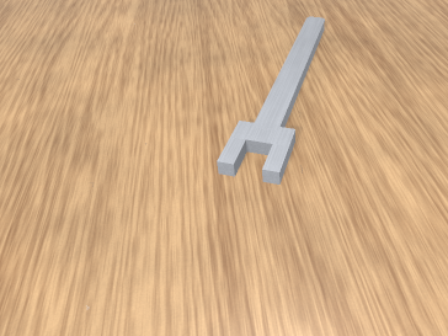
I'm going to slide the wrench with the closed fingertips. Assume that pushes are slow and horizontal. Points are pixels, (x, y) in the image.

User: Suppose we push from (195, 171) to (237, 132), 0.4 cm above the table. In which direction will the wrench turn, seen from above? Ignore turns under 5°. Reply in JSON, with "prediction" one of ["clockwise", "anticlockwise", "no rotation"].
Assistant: {"prediction": "no rotation"}
